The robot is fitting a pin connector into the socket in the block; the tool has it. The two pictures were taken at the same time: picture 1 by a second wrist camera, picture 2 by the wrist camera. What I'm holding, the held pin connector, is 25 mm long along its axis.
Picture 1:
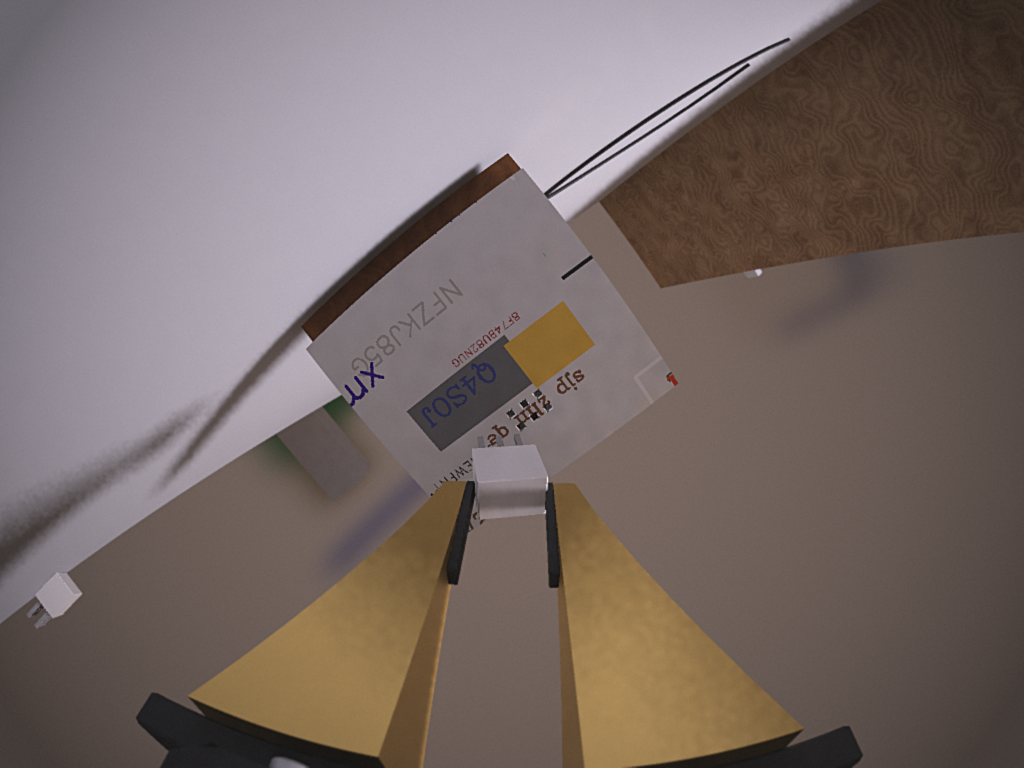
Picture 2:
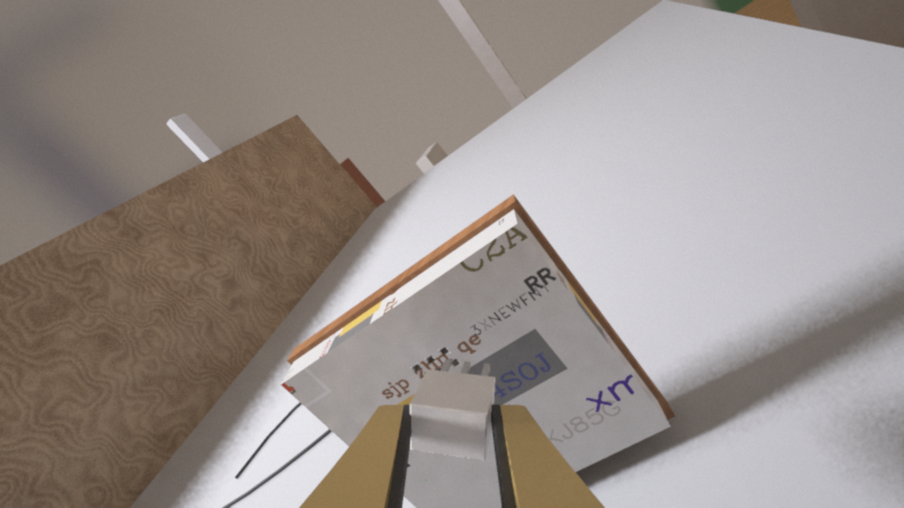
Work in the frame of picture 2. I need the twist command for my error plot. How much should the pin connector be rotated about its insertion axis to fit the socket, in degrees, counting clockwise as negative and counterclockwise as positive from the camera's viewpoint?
38°
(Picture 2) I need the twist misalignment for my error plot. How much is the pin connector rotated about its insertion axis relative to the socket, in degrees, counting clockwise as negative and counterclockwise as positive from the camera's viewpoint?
-38°
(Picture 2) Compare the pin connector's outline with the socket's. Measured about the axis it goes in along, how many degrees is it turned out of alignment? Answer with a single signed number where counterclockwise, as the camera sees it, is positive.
-38 degrees
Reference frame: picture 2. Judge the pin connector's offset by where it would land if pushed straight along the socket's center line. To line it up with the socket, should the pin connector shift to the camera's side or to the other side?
the other side
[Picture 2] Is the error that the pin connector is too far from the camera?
No
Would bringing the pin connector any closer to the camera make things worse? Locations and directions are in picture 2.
Yes
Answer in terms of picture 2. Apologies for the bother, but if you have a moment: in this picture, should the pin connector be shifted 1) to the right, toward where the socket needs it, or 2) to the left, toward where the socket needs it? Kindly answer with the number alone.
2
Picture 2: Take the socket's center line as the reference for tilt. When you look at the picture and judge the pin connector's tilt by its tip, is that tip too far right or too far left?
The tip is too far right.
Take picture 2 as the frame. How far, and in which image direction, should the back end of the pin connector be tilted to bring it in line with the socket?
9° to the right
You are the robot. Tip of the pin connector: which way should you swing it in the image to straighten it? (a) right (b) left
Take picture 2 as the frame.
b
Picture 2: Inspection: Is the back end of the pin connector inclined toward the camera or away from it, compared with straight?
The back end is inclined 8° toward the camera.
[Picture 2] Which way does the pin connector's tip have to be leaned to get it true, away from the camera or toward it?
Toward
